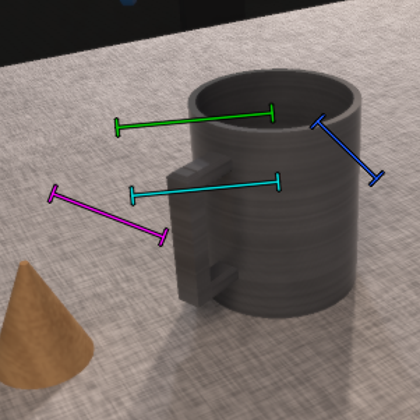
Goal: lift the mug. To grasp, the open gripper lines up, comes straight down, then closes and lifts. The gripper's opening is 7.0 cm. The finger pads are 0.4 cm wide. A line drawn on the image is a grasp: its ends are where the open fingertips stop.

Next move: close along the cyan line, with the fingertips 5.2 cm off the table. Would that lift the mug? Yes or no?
Yes
